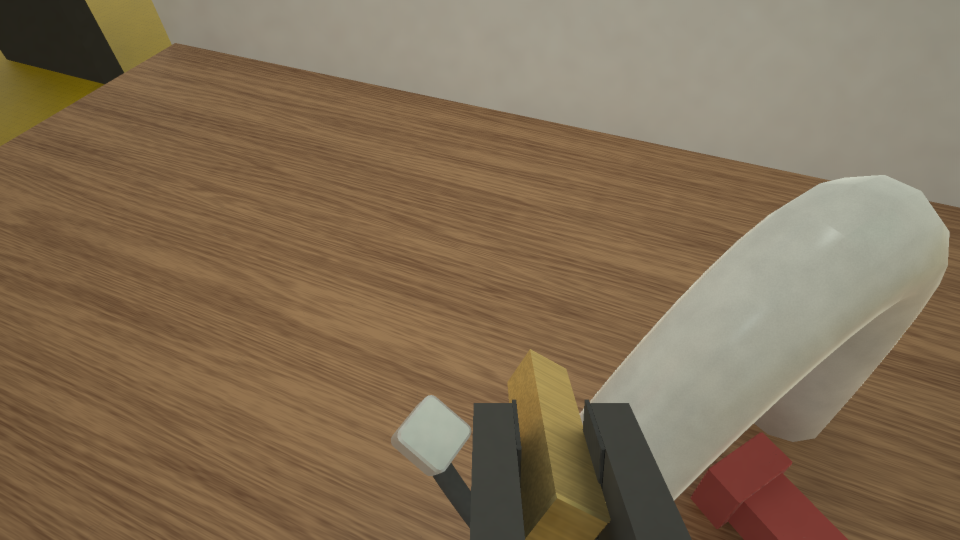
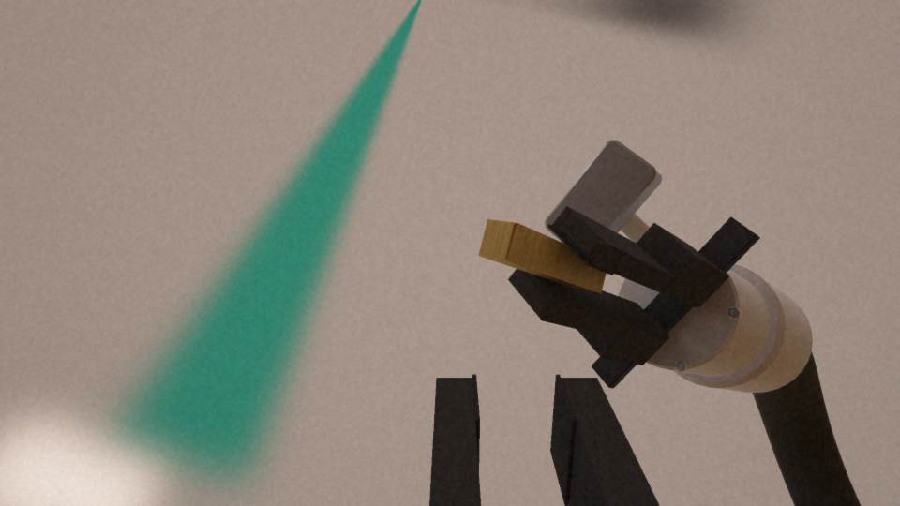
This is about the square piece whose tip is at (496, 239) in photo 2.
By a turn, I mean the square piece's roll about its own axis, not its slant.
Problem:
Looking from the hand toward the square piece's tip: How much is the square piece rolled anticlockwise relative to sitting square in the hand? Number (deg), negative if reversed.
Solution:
-31
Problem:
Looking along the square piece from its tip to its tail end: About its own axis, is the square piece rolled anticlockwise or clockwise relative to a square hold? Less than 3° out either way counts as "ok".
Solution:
Anticlockwise
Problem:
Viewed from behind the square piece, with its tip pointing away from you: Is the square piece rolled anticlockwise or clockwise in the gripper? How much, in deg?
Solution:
Clockwise, 31°
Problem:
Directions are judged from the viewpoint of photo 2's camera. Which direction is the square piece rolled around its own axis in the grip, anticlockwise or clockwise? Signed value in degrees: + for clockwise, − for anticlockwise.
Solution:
-31
